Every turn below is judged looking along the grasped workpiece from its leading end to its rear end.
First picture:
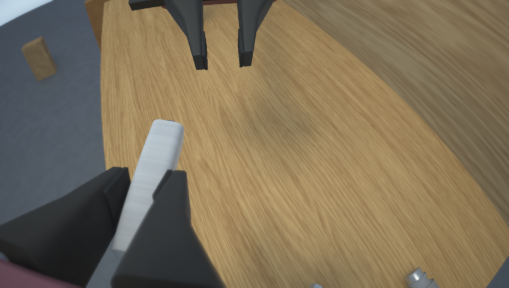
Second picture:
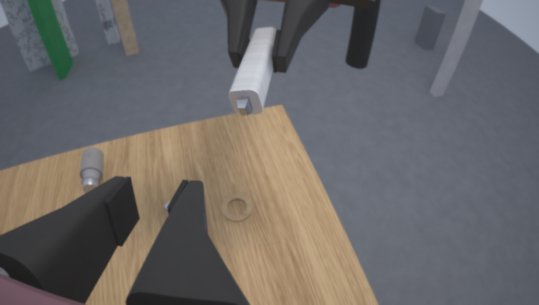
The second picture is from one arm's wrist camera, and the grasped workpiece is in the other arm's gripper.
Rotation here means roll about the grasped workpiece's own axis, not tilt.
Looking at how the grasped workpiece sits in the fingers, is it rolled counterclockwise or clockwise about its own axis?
counterclockwise

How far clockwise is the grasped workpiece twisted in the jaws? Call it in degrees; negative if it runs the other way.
-12
